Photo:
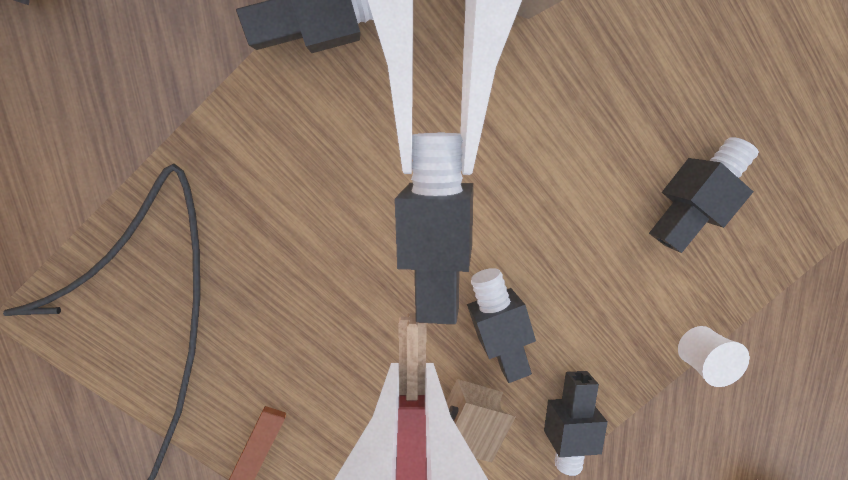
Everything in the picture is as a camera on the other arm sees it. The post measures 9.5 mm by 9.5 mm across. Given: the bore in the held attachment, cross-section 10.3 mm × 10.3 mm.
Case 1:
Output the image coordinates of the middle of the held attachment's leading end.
(438, 314)
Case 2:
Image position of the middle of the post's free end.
(412, 318)
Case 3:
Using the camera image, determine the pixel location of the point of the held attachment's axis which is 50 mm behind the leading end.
(436, 169)
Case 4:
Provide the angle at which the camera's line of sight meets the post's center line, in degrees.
62°
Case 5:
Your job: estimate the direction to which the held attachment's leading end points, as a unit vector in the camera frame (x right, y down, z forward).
[0.02, 0.95, 0.31]
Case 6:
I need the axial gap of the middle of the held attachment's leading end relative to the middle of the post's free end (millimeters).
1 mm
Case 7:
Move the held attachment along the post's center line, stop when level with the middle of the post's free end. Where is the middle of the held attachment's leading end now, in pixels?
(437, 317)
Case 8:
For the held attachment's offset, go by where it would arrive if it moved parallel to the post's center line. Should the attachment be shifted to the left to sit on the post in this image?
Yes
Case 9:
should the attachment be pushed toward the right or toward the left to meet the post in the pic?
toward the left
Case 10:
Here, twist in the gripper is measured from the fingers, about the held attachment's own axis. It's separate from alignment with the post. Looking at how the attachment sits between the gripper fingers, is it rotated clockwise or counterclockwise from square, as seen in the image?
Clockwise
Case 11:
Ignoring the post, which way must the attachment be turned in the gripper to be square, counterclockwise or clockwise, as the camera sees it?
It must be turned counterclockwise in the gripper.
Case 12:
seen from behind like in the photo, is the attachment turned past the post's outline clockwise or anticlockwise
clockwise
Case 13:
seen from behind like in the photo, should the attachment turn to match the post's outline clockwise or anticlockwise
anticlockwise
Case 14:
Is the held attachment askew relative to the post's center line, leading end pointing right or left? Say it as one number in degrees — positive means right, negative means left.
2
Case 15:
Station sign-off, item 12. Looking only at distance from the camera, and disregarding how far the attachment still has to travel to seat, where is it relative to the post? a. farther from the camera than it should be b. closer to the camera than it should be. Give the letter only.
a
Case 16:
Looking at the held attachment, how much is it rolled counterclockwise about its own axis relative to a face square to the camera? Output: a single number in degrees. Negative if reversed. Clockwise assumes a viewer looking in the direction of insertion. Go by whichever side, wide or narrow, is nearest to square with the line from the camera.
-7
